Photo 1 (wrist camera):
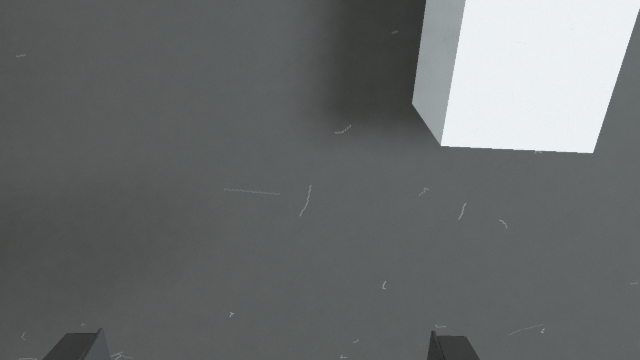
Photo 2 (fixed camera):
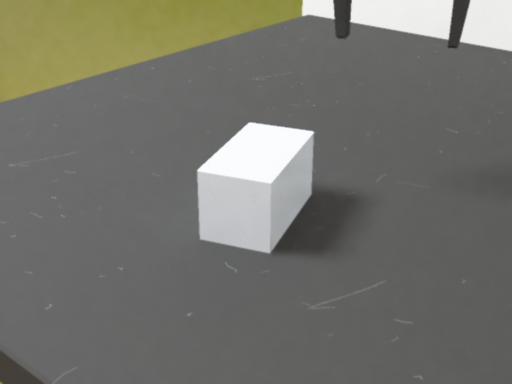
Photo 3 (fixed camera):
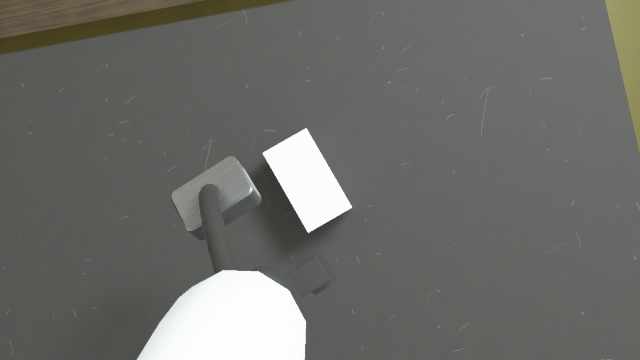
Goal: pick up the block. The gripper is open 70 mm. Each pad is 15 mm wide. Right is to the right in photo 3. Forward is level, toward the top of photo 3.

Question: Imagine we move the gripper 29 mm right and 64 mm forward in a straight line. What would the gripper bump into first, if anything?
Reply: Nothing
